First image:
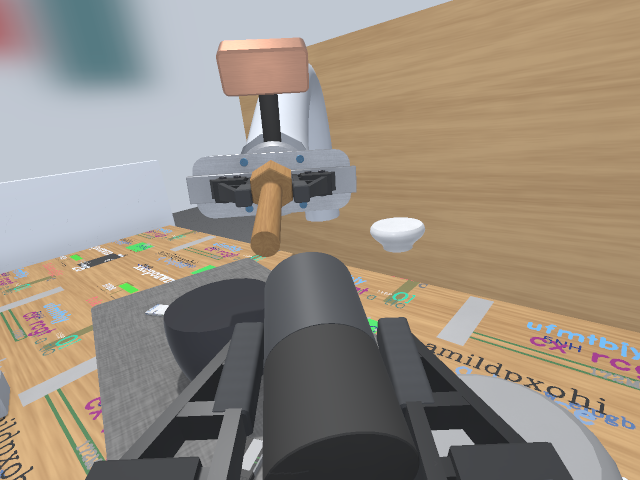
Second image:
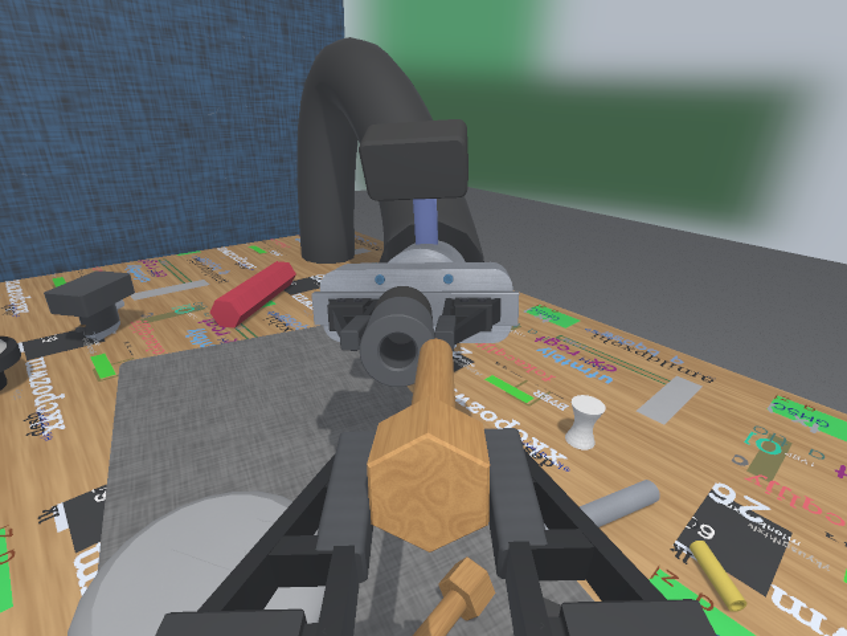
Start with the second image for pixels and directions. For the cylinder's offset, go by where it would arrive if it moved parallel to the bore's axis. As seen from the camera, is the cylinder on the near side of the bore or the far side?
near
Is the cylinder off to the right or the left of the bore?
It's off to the right.
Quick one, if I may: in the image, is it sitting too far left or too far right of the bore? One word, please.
right
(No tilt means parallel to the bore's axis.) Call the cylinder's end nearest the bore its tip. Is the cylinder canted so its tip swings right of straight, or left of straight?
Right
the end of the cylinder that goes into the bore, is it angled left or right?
right
